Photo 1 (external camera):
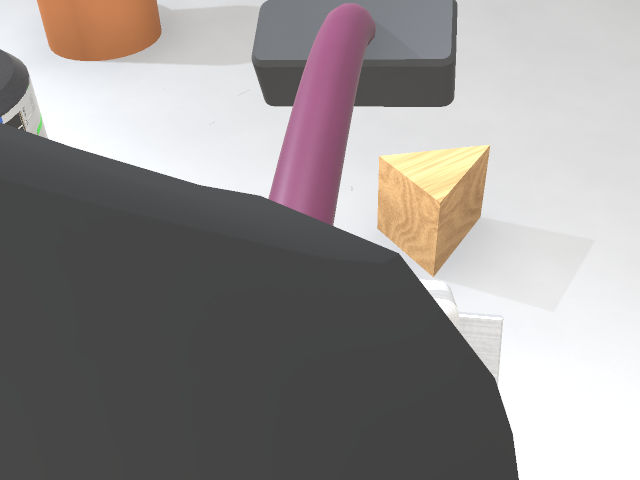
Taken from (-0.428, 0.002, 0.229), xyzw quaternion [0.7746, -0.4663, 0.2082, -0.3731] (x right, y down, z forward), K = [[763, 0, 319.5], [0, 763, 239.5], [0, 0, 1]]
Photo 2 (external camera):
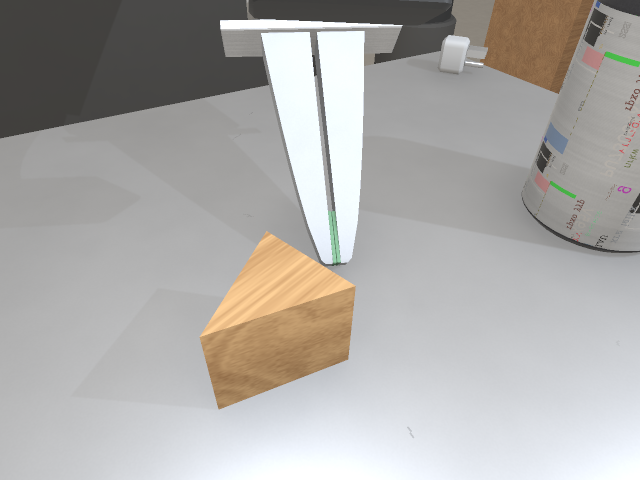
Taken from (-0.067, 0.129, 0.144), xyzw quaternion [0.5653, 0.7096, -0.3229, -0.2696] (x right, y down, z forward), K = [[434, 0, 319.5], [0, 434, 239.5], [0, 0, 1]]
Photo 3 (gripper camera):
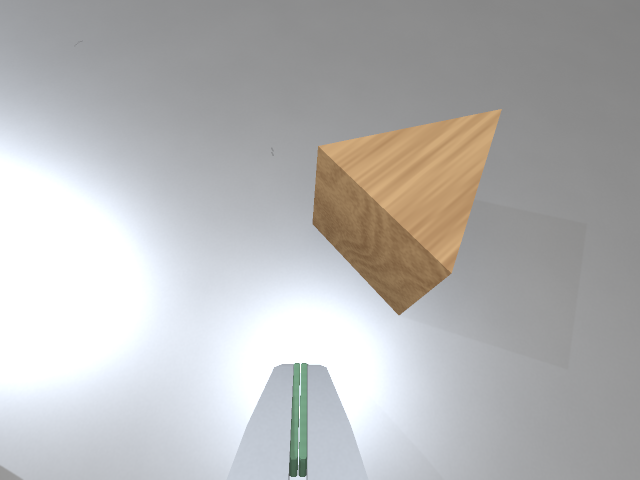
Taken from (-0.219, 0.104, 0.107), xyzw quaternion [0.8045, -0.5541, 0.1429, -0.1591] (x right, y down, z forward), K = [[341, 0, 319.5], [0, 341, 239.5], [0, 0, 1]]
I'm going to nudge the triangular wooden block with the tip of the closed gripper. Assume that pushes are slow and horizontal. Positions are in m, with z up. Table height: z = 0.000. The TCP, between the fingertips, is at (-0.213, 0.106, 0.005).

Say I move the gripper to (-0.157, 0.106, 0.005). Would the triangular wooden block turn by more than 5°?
Yes

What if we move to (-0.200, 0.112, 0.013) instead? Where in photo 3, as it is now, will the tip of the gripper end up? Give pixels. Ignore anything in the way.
(298, 313)

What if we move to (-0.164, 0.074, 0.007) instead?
(451, 255)

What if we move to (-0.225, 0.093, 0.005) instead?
(333, 436)
